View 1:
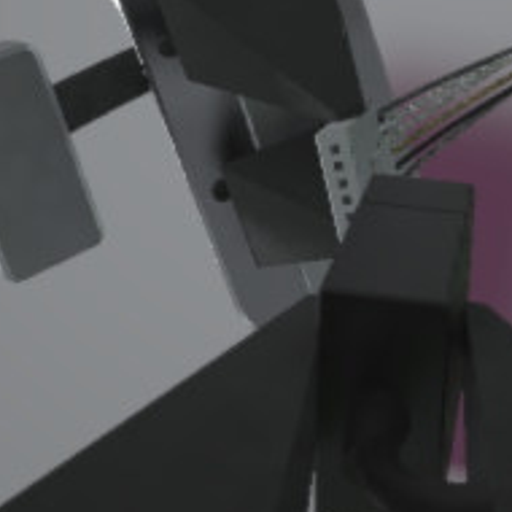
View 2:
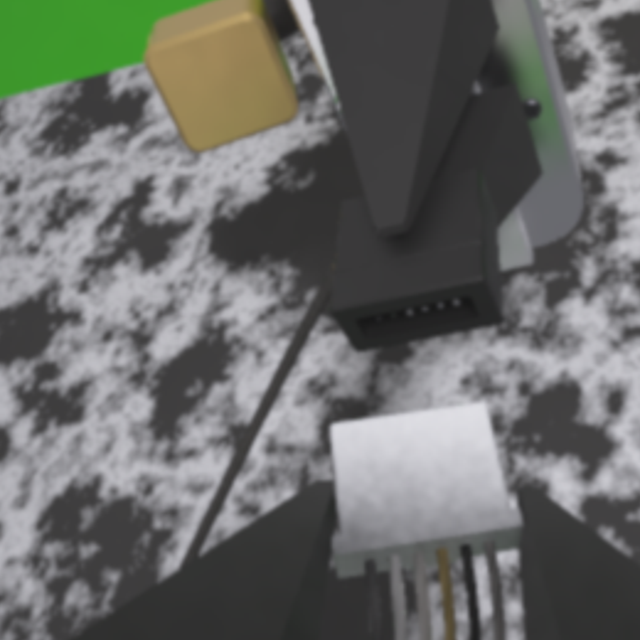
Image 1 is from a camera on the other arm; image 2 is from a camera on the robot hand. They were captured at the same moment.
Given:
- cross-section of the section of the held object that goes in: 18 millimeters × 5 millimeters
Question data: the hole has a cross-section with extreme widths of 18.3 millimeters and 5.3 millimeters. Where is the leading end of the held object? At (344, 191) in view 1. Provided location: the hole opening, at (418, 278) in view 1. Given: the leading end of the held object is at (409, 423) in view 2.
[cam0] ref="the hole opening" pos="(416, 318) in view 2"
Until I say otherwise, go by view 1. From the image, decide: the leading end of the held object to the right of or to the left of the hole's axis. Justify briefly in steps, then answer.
Leading end at (344, 191), hole at (418, 278)
Gap along the axis ≈ 27.8 mm
Pushed straight in, it lands at (292, 296)
Its miss has a component of 110.5 px to the left
Scale that way ≈ 8.87 px/mm
Offset = 110.5 / 8.87 = 12.5 mm
Answer: left
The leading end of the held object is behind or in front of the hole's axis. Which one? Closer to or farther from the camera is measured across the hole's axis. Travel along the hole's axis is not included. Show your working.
View 1: leading end at (344, 191), hole at (418, 278)
View 2: leading end at (409, 423), hole at (416, 318)
Let g be the gap along the axis, d the offset away from view 1's camera, and s the offset to the right in view 1
s ≈ -12.5 mm
In view 1 it looks 8.3 mm out along the axis: 0.52 g - 0.85 d - 0.09 s = 8.3
In view 2 it looks 12.1 mm out along the axis: 0.78 g - 0.38 d + 0.5 s = 12.1
Solving: g = 27.7 mm, d = 8.5 mm
Answer: behind
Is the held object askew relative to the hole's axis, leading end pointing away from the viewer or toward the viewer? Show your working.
Leading end at (344, 191)
10 mm back along its center line: (361, 173)
If it were straight, that would be at (359, 163)
The difference has a component of 7.7 px away from the viewer
At about 5.94 px/mm, that's 7.7 / 5.94 = 1.3 mm
Its back end leans asin(1.3 / 10) = 7° that way, so its leading end points toward the viewer
Answer: toward
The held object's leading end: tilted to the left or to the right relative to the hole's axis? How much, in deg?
left, 5°
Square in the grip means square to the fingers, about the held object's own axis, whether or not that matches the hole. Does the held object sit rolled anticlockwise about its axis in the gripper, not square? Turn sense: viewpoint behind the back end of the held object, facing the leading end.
yes
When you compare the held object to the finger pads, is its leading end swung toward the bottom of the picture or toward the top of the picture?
up
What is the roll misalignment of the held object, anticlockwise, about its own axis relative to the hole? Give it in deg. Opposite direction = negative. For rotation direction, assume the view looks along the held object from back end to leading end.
-17
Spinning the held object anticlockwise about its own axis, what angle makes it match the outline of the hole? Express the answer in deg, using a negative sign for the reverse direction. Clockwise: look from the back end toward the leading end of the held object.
17
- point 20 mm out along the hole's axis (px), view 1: (440, 198)
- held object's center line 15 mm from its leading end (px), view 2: (428, 546)
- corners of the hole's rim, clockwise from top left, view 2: (353, 319), (470, 295), (480, 317), (366, 339)
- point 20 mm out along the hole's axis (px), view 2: (414, 434)
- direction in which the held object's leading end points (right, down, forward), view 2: [-0.15, -0.69, 0.71]
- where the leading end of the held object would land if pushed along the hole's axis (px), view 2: (413, 249)
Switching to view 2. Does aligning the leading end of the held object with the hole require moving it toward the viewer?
no
